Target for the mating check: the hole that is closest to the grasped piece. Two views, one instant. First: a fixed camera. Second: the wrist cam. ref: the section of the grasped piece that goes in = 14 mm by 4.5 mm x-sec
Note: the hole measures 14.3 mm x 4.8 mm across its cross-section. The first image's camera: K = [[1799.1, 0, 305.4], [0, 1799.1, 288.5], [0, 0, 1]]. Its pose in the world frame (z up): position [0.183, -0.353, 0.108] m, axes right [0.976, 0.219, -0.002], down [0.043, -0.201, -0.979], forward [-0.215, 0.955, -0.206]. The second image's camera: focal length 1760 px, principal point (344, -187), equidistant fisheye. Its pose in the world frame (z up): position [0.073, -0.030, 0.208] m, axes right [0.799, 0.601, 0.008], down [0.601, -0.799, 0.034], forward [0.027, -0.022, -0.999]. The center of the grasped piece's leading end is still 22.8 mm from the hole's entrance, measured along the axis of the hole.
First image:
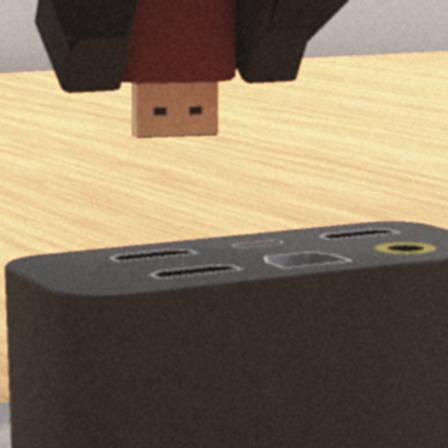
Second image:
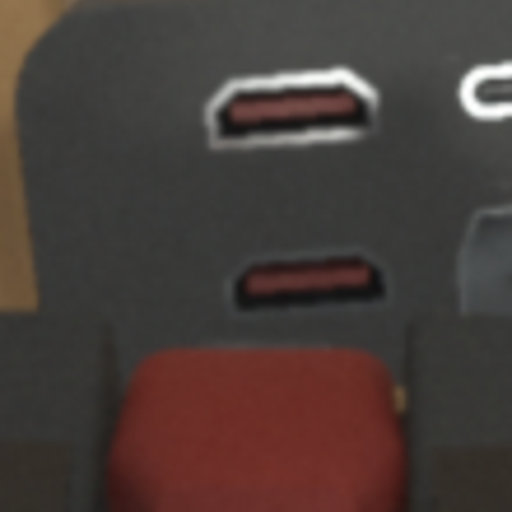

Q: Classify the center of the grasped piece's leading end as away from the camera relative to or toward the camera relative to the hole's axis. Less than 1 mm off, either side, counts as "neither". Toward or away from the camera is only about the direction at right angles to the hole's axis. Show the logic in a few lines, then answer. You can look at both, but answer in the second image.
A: The second image: tip at (264, 367), hole at (308, 282)
The first image: tip at (173, 135), hole at (193, 271)
Let g be the gap along the axis, d the offset away from the second image's camera, and s the offset to the right in the second image
s ≈ -3.3 mm
In the second image it looks 7.1 mm out along the axis: 0.3 g + 0.95 d + 0.03 s = 7.1
In the first image it looks 22.1 mm out along the axis: 0.98 g - 0.19 d + 0.06 s = 22.1
Solving: g = 22.8 mm, d = 0.4 mm
So: neither
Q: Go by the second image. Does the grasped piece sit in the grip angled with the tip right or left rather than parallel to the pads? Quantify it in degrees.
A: left, 2°
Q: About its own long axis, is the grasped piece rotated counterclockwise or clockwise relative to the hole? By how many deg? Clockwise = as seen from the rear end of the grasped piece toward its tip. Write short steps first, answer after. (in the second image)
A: Across its tip, its midline runs from (178, 367) to (350, 367)
Matched to the hole, that would run from (178, 374) to (350, 360)
So it's rolled about 5° clockwise
So: clockwise, 5°
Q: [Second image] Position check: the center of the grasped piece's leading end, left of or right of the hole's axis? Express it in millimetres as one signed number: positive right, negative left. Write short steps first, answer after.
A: Tip at (264, 367), hole at (308, 282)
Gap along the axis ≈ 22.8 mm
Pushed straight in, it lands at (272, 285)
Its miss has a component of 35.2 px left
Scale that way ≈ 10.7 px/mm
Offset = 35.2 / 10.7 = 3.3 mm
So: -3.3
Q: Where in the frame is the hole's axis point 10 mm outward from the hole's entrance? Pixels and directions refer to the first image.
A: (192, 211)
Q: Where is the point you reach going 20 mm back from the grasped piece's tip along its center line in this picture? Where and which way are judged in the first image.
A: (173, 11)
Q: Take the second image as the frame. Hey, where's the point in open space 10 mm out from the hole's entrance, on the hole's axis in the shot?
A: (307, 315)
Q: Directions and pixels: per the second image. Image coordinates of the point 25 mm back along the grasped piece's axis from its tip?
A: (258, 490)
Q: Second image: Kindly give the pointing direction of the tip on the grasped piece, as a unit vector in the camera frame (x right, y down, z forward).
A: [-0.03, -0.03, 1.00]
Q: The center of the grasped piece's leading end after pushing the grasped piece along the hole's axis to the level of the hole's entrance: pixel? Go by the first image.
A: (175, 273)
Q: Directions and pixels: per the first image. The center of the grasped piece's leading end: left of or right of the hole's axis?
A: left
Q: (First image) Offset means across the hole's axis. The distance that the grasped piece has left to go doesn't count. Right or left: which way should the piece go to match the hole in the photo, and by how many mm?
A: Right, 3.0 mm
